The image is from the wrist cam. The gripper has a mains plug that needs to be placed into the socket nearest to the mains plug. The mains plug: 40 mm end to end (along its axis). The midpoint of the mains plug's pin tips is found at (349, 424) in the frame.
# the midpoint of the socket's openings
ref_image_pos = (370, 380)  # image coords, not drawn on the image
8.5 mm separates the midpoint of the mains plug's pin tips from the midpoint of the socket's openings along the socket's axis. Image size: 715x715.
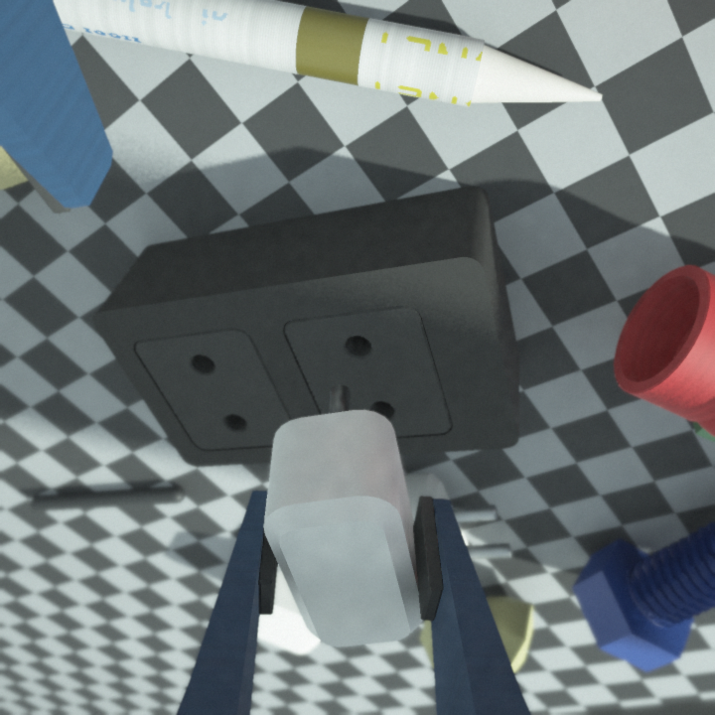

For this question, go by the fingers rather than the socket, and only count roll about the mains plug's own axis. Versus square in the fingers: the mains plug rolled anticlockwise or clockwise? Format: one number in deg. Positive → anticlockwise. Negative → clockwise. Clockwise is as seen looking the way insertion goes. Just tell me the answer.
15
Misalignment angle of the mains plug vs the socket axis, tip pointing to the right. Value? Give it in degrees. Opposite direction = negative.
-10
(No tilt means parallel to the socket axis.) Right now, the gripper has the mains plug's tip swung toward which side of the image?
Left
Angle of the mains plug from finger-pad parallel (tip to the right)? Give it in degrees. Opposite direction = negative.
0
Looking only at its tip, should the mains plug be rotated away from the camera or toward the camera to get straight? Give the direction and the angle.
Toward the camera, 5°
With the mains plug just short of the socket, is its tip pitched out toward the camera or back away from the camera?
Back away from the camera
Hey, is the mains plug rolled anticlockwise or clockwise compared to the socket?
Clockwise
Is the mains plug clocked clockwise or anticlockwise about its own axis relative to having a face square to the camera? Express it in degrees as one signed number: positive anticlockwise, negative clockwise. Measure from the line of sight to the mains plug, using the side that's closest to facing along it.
11
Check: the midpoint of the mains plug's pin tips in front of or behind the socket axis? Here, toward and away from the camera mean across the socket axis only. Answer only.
Behind
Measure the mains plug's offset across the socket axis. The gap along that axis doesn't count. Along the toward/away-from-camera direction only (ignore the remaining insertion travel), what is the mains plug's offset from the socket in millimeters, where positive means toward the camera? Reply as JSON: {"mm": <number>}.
{"mm": -5.9}
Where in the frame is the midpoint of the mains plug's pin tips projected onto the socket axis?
(363, 408)
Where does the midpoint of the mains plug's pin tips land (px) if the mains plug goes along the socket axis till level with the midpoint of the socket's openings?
(356, 396)
